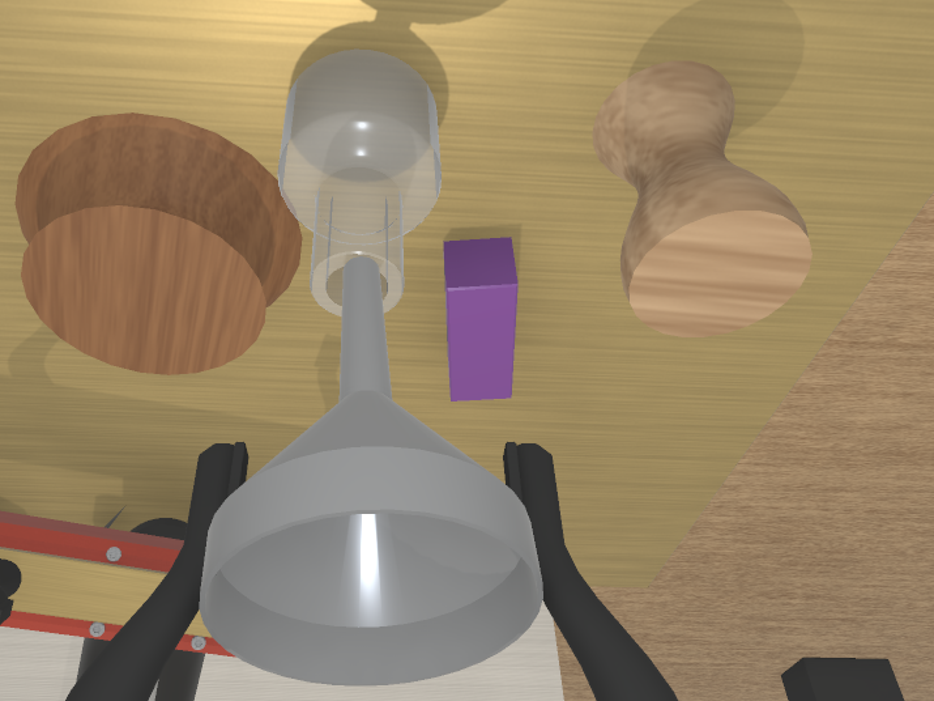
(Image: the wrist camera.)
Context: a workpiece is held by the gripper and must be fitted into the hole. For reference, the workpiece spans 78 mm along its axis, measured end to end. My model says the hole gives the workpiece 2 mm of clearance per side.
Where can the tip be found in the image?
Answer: (361, 271)

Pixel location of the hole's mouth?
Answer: (356, 287)

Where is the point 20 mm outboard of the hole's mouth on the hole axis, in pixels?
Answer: (355, 358)

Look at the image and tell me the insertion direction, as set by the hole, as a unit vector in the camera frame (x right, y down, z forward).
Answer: [-0.01, -0.78, 0.62]

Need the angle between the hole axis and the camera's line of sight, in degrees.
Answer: 45 degrees

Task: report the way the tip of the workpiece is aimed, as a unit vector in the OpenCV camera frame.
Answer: [-0.05, -0.71, 0.70]

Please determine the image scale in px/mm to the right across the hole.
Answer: 4.6

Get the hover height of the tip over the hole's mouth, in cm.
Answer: 0.14 cm

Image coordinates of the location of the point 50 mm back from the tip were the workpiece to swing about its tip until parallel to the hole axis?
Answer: (356, 475)

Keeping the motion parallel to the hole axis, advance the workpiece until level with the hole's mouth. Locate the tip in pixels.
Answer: (361, 266)

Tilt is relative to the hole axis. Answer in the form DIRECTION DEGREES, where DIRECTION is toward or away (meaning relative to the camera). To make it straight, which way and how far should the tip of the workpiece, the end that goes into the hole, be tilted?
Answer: toward 6

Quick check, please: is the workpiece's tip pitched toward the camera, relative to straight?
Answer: No

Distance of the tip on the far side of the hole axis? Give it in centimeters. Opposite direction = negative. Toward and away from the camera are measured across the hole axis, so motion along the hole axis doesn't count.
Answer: -0.62

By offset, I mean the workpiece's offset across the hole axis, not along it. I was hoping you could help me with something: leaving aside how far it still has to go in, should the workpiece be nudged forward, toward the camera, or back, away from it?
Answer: back

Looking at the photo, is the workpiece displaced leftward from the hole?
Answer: No

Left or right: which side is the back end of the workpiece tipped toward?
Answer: Right
